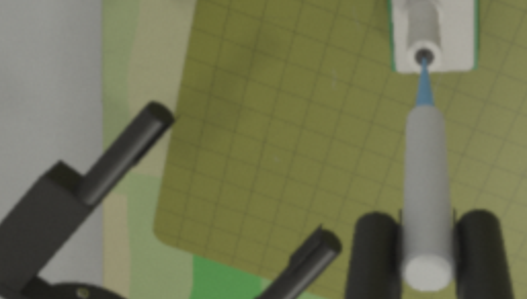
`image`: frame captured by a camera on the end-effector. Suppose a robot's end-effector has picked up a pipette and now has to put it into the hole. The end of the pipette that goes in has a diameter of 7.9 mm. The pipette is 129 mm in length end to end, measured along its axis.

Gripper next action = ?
It's lined up and straight, so guide it straight in.
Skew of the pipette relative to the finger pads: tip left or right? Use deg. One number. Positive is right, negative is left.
0
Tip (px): (424, 60)
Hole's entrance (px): (424, 57)
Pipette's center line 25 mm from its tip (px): (424, 85)
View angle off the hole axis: 22°
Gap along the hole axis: 2.9 mm
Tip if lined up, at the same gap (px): (424, 60)
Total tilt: 0°
